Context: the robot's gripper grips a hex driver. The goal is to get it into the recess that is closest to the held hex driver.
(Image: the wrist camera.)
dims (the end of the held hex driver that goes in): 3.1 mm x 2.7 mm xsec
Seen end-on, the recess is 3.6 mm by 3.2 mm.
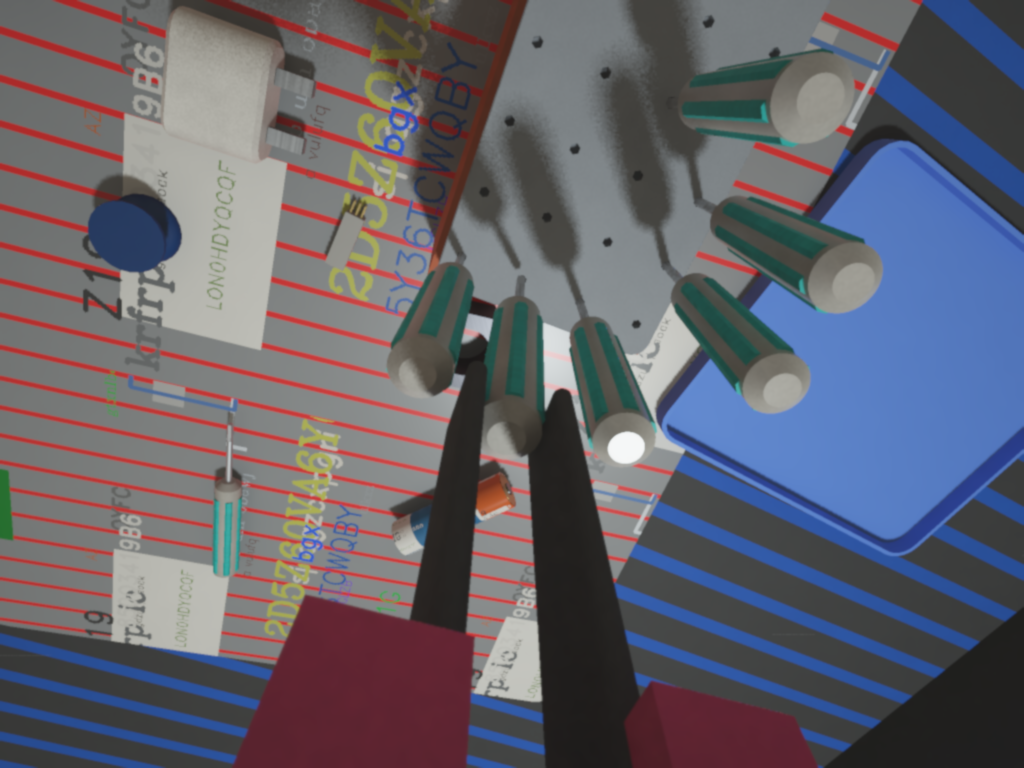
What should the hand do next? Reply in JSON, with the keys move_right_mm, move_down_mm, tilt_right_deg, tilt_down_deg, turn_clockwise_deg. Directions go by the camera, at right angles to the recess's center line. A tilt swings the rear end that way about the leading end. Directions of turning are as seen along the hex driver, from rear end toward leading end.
{"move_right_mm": 0.3, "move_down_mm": 2.0, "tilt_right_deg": 2, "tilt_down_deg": -1, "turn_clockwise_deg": 2}

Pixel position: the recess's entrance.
[521, 279]

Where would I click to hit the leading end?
[521, 278]

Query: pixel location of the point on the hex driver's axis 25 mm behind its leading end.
[518, 302]

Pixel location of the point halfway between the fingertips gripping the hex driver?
[508, 412]

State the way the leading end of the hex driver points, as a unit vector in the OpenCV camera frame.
[0.05, -0.46, 0.89]

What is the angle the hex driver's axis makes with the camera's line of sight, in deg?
16

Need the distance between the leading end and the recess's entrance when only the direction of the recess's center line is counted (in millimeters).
6

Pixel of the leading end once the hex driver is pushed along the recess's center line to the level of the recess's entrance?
[520, 274]

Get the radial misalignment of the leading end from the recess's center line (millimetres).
2
